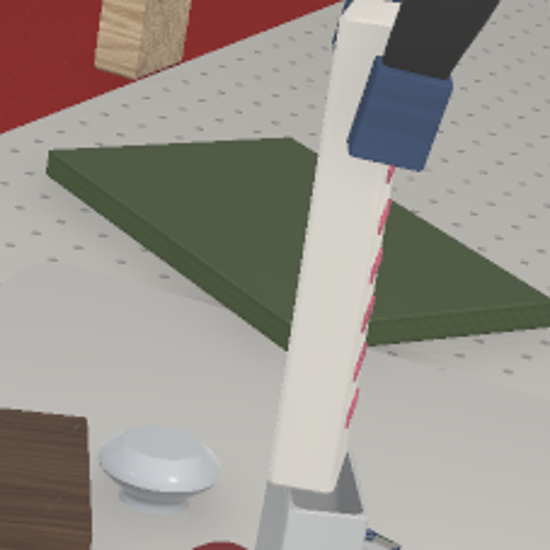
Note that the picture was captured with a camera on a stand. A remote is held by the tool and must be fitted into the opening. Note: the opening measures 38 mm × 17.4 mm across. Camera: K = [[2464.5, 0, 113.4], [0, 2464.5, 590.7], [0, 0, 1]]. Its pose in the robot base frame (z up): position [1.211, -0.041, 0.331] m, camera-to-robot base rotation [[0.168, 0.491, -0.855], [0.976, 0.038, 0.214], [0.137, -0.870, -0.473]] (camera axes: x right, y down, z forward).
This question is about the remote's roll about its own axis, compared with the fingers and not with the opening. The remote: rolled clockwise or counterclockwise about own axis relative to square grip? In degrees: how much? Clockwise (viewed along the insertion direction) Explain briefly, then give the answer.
Across its lower end, its midline runs from (278, 462) to (336, 473)
Square in the fingers, that would run from (278, 464) to (336, 470)
So it's rolled about 13° clockwise
=> clockwise, 13°
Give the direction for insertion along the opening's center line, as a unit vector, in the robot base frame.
[0.00, 0.00, -1.00]
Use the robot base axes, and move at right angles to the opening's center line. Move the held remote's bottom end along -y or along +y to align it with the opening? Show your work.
Move right ≈ 3.7 mm, along [0.32, 0.95, 0.00]
Move farther from the camera ≈ 1.1 mm, along [-0.95, 0.32, 0.00]
y: 3.7 × 0.95 + 1.1 × 0.32 = 3.9 mm
=> +y
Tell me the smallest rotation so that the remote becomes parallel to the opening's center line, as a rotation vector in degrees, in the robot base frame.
[0, 7, 0]
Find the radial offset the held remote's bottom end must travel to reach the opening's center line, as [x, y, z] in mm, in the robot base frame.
[0.1, 3.8, 0.0]
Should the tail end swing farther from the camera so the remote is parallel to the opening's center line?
no
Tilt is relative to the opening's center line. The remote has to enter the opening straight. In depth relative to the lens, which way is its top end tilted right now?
Away from the lens
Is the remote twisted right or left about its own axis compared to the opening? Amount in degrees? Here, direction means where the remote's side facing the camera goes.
left, 13°
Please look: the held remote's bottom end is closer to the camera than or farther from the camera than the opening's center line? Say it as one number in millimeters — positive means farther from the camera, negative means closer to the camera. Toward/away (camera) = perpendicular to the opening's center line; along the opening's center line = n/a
-1.1
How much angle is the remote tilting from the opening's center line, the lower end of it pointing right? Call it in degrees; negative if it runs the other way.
2
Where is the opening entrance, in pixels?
(321, 477)
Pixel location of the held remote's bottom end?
(307, 467)
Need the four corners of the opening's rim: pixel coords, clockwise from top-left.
(279, 440), (346, 448), (364, 515), (293, 507)
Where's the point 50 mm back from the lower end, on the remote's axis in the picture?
(339, 272)
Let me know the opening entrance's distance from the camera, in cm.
61.5 cm
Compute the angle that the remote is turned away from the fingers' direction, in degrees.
18°
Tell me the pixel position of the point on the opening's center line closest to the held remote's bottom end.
(322, 468)
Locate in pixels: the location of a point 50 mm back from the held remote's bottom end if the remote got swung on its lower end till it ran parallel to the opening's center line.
(344, 279)
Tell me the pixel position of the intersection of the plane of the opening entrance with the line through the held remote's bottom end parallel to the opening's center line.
(306, 476)
